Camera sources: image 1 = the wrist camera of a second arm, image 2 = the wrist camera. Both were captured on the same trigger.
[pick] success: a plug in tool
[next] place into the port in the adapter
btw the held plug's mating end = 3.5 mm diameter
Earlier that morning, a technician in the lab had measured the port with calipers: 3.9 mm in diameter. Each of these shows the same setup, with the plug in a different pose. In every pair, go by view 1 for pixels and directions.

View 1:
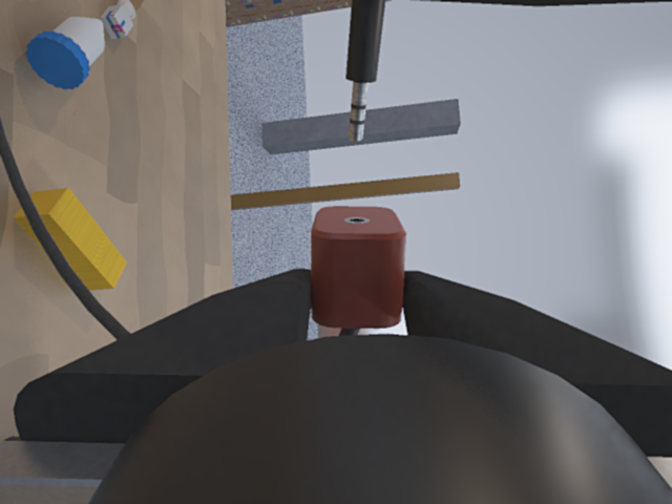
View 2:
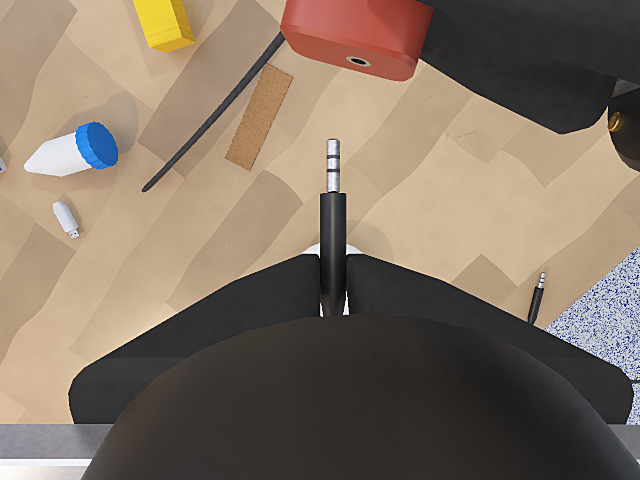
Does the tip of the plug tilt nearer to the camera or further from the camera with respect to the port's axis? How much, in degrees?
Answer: Further, 17°
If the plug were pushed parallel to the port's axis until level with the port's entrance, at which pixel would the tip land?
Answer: (353, 219)

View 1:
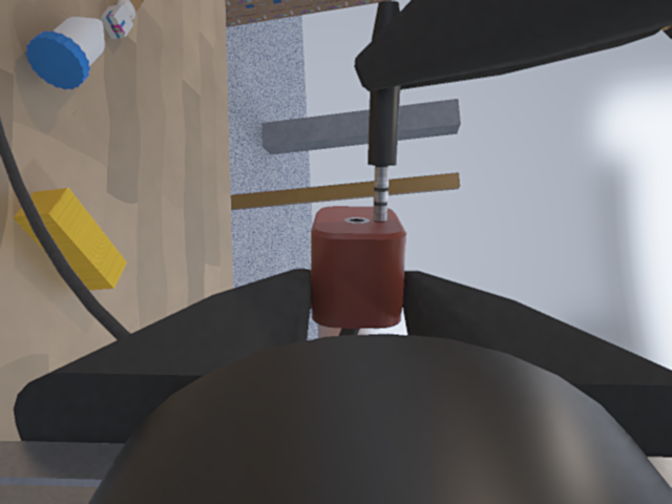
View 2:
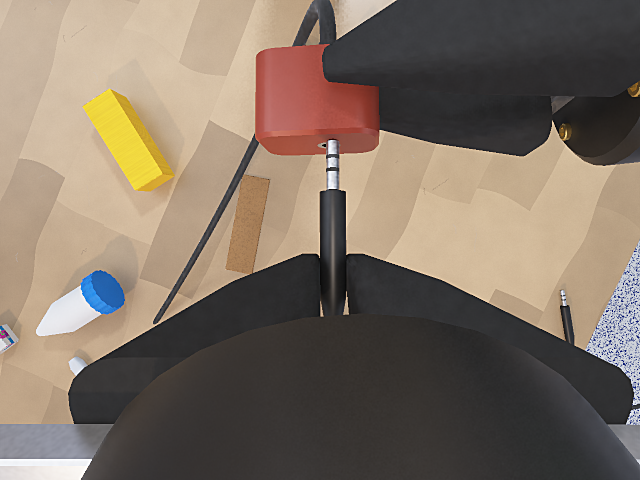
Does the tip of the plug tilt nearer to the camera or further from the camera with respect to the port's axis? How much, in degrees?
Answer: 0°
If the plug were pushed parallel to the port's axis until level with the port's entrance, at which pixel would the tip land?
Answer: (379, 222)

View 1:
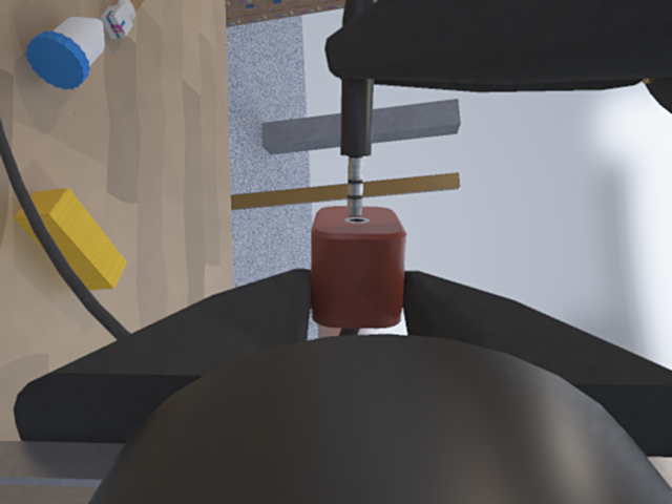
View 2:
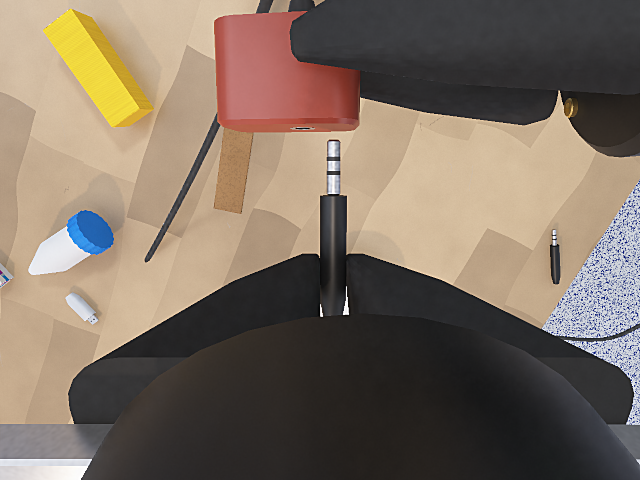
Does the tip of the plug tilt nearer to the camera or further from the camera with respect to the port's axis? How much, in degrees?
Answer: 0°
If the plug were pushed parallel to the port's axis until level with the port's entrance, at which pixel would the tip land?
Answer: (354, 227)

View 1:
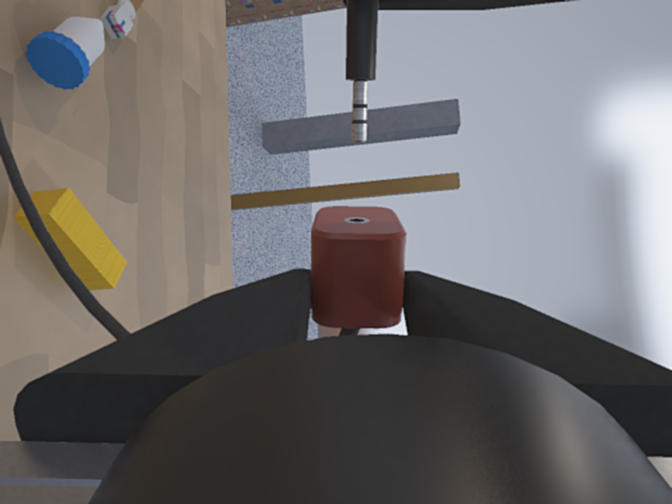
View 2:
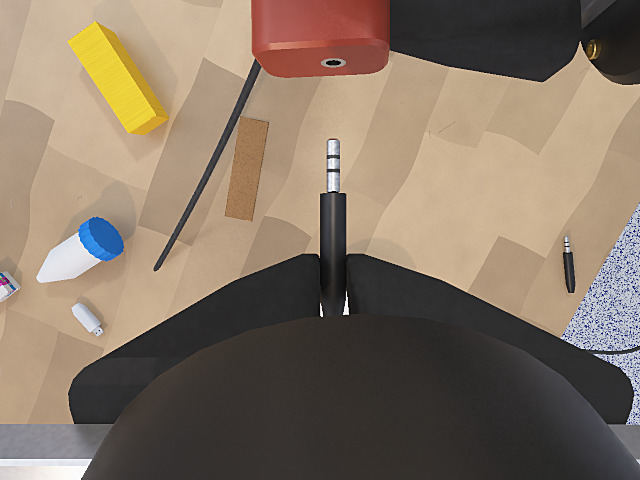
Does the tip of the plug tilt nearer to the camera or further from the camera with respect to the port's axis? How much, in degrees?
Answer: 0°
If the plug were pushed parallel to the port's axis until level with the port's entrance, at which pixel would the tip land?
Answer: (356, 220)
